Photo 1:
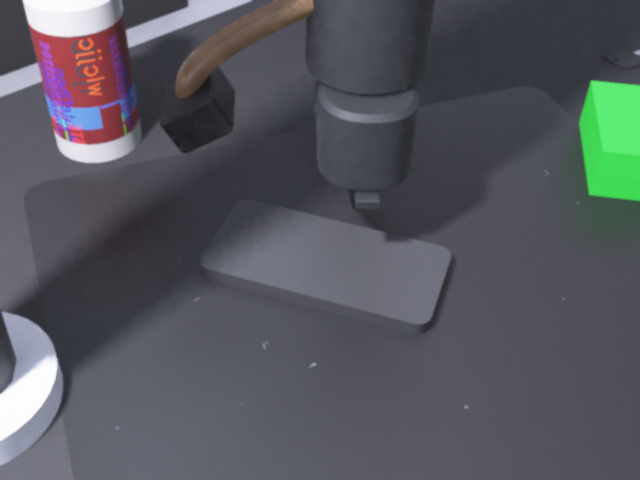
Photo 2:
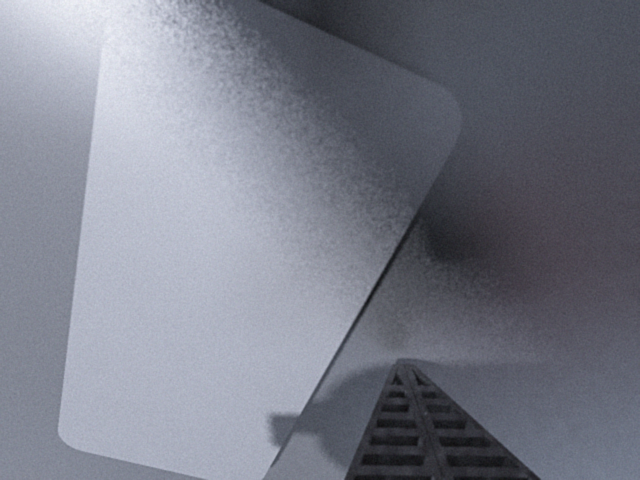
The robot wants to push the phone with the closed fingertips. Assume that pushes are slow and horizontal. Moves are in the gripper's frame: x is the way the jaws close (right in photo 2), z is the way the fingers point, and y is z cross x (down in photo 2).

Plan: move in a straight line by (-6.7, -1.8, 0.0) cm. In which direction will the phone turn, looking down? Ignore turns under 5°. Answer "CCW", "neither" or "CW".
CW
